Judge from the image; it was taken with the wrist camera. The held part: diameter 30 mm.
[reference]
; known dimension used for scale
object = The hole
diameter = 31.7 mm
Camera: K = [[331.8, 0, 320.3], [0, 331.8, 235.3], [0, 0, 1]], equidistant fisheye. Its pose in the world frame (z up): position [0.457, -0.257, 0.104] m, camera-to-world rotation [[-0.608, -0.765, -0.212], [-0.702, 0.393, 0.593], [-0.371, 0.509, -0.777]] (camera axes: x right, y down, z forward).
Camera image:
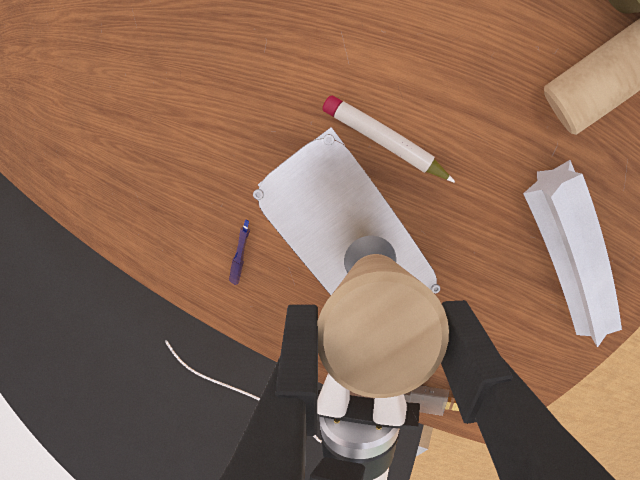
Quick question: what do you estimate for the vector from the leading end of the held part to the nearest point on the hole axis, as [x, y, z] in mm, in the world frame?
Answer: [5.3, -1.9, -0.9]
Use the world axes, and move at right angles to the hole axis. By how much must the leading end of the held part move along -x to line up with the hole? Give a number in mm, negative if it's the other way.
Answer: -5.3
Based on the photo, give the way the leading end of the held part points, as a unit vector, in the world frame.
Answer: [-0.32, 0.49, -0.81]
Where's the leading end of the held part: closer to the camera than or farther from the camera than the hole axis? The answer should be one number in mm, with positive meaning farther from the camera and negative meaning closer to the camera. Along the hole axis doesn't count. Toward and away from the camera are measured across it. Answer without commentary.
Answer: 5.7
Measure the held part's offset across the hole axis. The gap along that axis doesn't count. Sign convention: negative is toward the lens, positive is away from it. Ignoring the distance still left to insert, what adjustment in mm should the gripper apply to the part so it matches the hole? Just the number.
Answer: -5.7
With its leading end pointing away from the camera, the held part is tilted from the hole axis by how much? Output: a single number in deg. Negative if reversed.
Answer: 19
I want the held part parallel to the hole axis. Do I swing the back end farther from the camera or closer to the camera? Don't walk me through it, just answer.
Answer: Farther
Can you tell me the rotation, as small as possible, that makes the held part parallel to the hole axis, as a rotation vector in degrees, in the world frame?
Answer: [-6, -17, -8]
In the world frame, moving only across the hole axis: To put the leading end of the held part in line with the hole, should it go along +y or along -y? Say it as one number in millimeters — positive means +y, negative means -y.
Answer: -1.9
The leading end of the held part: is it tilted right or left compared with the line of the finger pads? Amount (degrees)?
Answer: Right, 9 degrees
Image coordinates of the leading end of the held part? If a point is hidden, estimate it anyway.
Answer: (375, 280)
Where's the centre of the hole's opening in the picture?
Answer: (370, 260)
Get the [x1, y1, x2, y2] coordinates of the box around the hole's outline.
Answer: [344, 235, 396, 284]
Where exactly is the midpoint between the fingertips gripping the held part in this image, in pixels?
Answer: (378, 325)
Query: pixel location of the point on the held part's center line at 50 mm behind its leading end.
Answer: (377, 294)
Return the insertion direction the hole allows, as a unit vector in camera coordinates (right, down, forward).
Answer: [0.04, -0.29, 0.96]
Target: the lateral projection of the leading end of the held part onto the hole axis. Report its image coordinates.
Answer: (373, 271)
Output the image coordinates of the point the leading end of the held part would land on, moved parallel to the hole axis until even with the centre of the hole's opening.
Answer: (372, 269)
